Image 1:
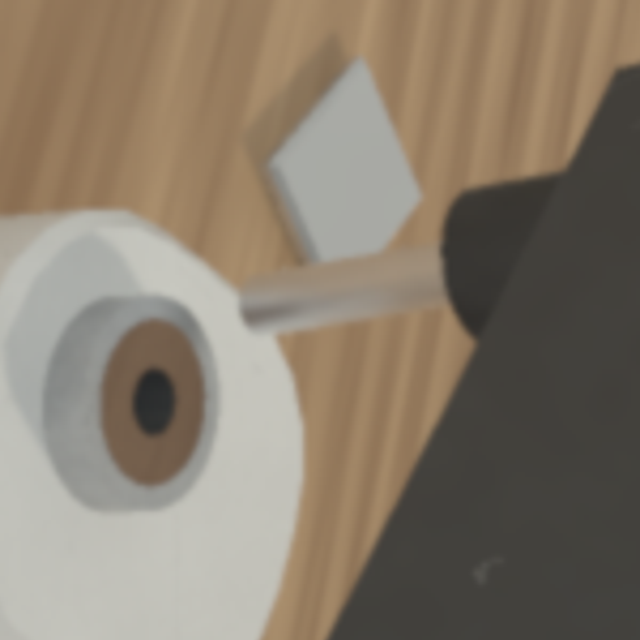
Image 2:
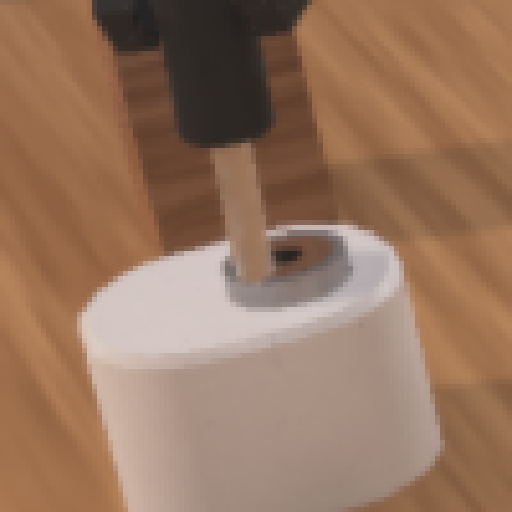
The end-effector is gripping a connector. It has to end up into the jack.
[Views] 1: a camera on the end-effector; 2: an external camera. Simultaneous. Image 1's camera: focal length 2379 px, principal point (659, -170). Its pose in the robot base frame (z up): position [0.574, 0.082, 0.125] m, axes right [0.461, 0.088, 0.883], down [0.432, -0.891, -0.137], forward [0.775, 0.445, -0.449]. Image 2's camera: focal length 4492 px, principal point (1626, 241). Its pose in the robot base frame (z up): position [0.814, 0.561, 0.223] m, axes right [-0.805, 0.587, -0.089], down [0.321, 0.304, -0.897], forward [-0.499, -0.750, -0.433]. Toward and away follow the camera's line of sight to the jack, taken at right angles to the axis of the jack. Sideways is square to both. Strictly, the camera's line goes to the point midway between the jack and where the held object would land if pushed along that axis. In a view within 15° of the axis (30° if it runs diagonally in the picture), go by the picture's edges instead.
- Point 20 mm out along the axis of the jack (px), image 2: (242, 86)
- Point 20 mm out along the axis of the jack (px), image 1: (421, 391)
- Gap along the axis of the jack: 2.0 mm
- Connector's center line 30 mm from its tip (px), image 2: (206, 22)

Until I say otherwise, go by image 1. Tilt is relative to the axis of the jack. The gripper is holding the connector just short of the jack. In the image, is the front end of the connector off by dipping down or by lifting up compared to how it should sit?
down

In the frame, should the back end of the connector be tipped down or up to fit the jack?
down
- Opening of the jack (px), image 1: (153, 402)
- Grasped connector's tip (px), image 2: (256, 277)
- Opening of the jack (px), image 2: (284, 256)
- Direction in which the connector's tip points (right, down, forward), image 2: [0.02, 0.87, 0.49]

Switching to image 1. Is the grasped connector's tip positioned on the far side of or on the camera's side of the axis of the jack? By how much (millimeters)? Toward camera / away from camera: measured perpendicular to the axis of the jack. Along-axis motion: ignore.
Far side, 7.3 mm

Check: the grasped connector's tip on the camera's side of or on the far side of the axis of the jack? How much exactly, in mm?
Far side, 7.3 mm
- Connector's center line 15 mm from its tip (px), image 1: (443, 273)
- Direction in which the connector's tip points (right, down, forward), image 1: [-0.88, 0.22, 0.42]
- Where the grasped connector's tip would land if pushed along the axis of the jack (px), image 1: (226, 308)
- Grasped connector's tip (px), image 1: (250, 306)
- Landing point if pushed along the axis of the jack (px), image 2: (260, 294)

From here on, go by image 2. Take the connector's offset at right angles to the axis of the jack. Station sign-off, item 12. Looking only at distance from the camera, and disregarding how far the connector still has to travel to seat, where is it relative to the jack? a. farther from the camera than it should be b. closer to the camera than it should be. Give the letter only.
b

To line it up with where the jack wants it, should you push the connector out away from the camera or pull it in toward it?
Push out
